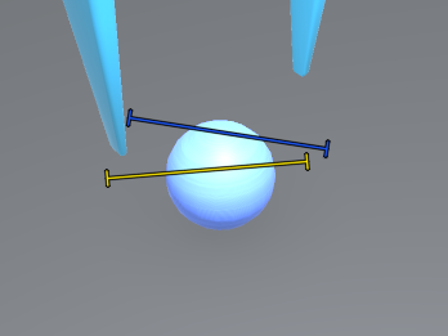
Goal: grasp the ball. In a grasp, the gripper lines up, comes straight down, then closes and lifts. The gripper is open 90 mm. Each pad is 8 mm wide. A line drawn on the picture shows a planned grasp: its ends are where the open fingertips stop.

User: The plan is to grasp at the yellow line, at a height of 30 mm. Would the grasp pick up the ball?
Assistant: Yes.
